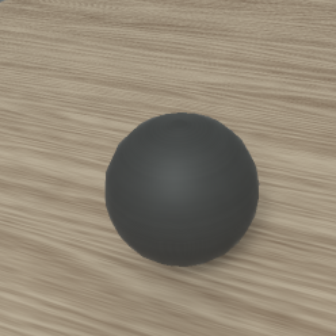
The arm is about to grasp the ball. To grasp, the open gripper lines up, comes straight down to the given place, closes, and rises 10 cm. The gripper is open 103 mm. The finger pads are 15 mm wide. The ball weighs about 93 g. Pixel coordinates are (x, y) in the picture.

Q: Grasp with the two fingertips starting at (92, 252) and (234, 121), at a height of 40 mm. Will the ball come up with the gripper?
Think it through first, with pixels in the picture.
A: Way in: clear.
The fingers overlap it by 27 mm from their tips.
Width at the pads: 64 mm
Once gripped, the pads press on it about 10° from head-on.
Weight: about 93 g
Center of mass: (182, 189), 3 mm horizontally from the middle of where it's gripped
The pads can hold that.
Answer: Yes
